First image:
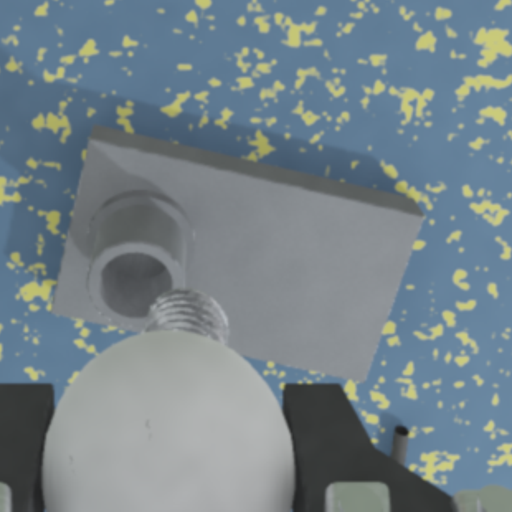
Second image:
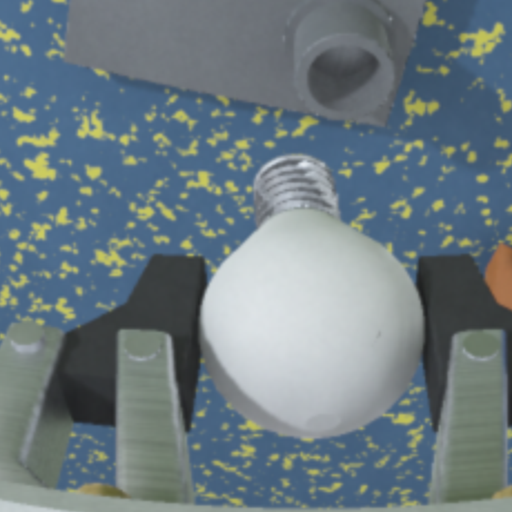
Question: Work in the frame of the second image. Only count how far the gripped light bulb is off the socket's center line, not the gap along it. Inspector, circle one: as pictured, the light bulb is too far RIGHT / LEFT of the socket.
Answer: Left

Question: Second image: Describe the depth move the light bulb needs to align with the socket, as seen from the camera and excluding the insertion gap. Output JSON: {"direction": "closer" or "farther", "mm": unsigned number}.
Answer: {"direction": "closer", "mm": 6.9}

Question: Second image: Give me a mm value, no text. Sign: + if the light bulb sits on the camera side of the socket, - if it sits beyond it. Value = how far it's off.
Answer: -6.9

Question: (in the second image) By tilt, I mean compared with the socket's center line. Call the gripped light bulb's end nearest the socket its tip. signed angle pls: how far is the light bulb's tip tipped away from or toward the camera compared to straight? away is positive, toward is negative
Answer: -5°

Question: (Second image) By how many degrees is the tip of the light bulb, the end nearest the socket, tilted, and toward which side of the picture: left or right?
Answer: 4° to the left
